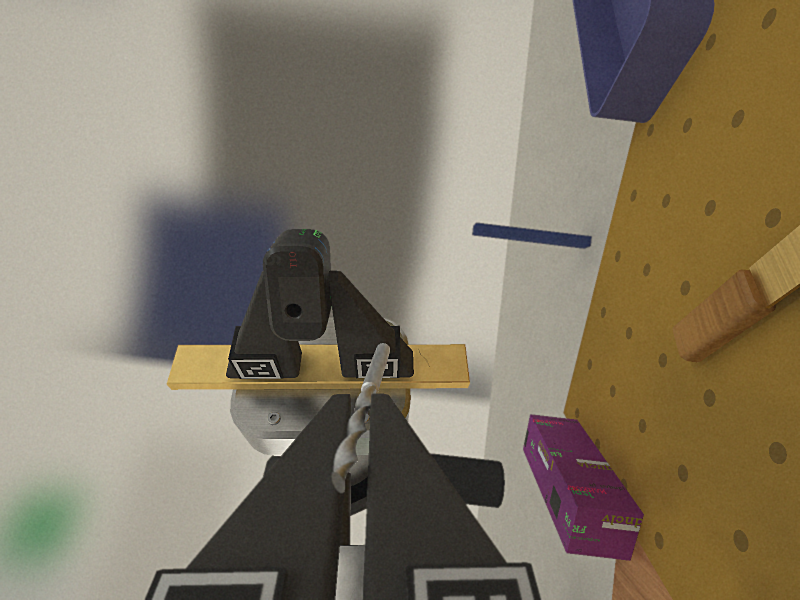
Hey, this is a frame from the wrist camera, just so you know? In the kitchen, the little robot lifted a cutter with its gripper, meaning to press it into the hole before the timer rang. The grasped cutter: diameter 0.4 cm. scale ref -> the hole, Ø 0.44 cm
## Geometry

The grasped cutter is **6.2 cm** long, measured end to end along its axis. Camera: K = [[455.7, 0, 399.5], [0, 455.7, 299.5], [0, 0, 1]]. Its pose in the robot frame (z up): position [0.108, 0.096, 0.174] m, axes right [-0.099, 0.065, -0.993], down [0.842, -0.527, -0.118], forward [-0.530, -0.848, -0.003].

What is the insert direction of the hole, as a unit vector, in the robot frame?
[-0.83, -0.56, 0.08]
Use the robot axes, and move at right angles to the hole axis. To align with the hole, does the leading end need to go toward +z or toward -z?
+z
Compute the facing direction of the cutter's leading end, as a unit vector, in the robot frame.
[-0.72, -0.69, -0.06]
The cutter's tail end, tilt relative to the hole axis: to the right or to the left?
left
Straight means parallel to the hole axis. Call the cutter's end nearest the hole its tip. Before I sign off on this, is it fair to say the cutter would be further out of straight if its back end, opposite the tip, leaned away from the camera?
No
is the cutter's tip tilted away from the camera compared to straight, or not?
yes
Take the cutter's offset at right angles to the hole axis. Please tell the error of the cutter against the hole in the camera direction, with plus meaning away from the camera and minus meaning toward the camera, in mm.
+5 mm
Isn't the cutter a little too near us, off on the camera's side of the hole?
No
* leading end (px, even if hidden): x=383, y=349
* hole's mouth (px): x=293, y=311
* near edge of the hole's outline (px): x=294, y=304
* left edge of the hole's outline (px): x=286, y=309
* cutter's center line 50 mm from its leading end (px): x=351, y=442
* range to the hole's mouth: 13.4 cm
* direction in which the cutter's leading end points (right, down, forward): [0.08, -0.24, 0.97]
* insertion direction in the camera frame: [-0.03, -0.41, 0.91]
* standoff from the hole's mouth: 0.003 m
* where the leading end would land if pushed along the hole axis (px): x=383, y=343
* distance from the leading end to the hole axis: 0.028 m
